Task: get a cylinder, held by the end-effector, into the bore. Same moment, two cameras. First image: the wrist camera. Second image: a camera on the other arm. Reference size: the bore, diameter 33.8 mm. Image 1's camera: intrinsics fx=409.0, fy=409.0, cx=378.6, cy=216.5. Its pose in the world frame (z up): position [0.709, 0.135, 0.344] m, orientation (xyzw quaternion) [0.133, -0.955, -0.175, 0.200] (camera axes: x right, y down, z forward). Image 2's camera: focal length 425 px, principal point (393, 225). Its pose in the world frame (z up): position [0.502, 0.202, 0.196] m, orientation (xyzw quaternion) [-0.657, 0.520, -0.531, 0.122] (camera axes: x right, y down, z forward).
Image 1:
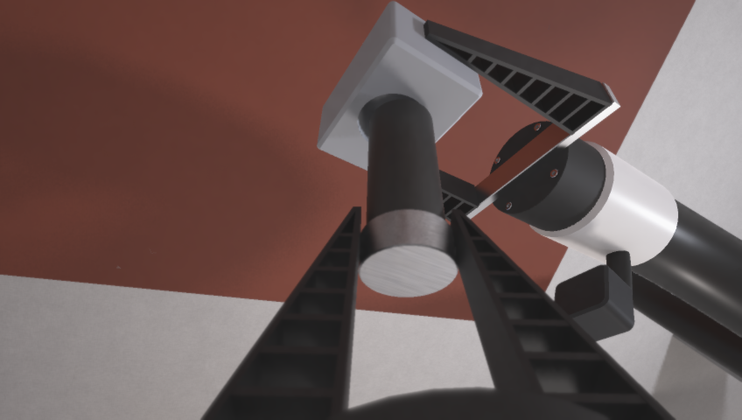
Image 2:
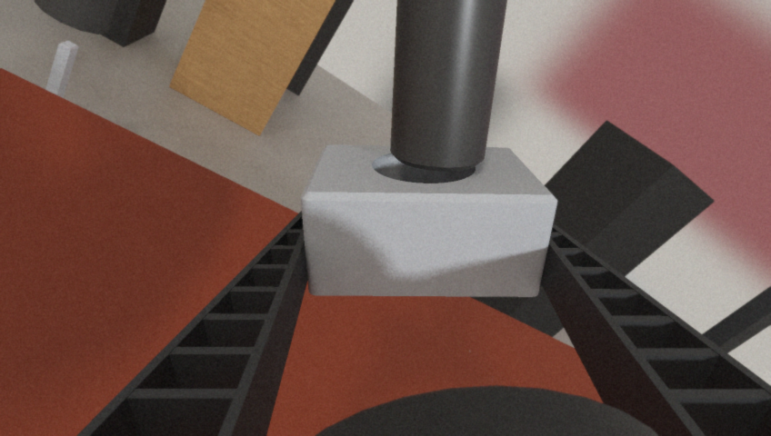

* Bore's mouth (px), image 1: (392, 123)
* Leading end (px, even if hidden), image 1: (400, 124)
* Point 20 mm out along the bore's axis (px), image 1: (392, 152)
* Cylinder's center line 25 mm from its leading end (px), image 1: (402, 160)
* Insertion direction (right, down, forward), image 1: [0.01, -0.79, 0.62]
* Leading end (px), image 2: (436, 157)
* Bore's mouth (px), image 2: (423, 165)
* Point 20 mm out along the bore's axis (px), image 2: (426, 102)
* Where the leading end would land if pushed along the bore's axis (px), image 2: (435, 167)
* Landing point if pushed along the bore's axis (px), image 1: (400, 119)

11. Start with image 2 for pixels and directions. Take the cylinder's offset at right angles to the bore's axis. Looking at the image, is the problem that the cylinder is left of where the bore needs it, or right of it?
It's right of it.

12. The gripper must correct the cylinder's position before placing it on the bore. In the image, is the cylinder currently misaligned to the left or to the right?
To the right

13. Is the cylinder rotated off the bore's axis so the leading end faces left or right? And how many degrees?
1° left

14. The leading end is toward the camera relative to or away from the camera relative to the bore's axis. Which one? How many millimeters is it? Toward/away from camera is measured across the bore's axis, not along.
2 mm toward

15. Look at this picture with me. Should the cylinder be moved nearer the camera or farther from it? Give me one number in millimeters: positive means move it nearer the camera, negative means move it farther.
-2 mm

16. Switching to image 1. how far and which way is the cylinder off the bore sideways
4 mm right

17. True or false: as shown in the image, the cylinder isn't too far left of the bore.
True
